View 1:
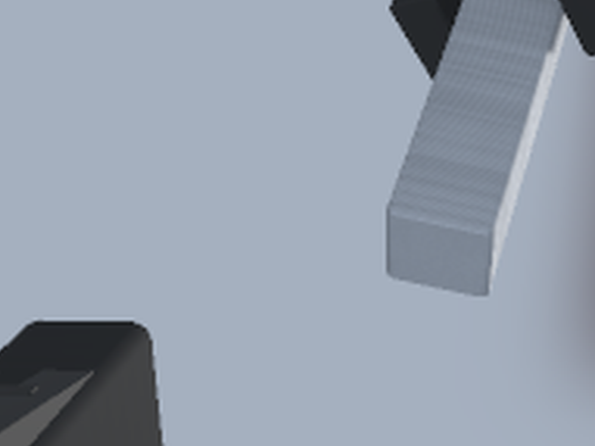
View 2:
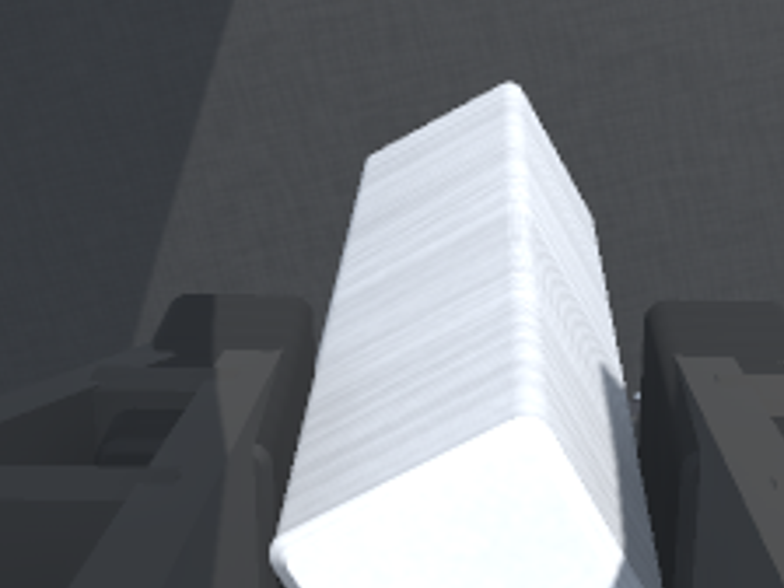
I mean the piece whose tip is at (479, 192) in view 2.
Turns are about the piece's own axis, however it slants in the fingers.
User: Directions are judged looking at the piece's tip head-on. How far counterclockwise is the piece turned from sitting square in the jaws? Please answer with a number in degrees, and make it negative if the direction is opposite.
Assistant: -29
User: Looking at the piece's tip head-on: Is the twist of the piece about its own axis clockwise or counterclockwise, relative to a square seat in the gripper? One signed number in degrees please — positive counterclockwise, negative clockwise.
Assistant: -29
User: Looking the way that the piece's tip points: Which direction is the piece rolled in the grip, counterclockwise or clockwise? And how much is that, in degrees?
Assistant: counterclockwise, 29°
